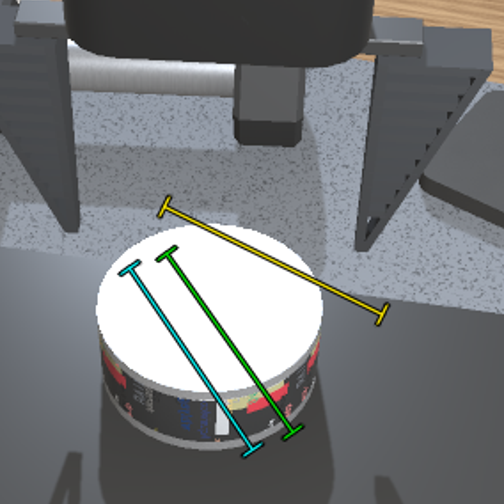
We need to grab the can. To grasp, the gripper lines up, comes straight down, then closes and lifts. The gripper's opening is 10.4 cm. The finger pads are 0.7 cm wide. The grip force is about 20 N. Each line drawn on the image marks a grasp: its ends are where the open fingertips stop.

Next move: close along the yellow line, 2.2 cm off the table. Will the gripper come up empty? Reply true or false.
true
